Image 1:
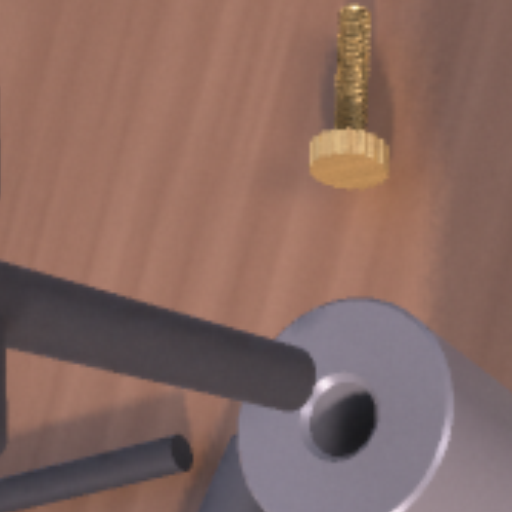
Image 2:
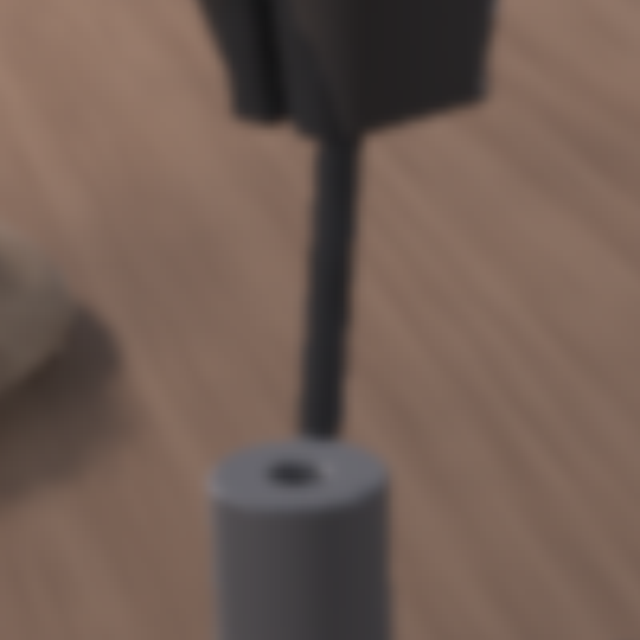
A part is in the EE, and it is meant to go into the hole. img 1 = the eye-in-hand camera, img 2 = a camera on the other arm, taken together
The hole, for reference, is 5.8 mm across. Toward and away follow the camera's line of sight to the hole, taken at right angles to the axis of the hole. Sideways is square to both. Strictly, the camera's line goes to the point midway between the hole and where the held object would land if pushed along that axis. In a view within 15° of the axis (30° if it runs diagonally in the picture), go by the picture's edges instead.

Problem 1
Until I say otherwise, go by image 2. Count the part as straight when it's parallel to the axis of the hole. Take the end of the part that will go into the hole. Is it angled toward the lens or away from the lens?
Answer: Toward the lens
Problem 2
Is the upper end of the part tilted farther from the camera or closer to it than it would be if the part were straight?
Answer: farther
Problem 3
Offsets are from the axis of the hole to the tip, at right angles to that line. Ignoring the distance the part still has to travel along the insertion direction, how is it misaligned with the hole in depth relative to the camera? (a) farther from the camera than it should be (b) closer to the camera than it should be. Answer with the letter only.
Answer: b
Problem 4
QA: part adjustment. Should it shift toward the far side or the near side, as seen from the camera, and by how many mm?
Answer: Far side, 1 mm
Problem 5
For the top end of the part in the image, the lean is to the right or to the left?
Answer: right
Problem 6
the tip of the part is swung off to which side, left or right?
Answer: left
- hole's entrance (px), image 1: (338, 417)
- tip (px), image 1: (291, 379)
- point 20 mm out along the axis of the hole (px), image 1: (184, 330)
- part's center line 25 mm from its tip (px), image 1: (12, 306)
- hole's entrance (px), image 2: (298, 472)
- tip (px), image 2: (319, 435)
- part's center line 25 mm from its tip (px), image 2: (336, 191)
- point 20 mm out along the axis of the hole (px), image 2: (291, 288)
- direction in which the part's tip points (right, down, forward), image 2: [-0.05, 0.96, 0.27]
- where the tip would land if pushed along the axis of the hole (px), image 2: (321, 474)
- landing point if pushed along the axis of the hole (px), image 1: (320, 395)
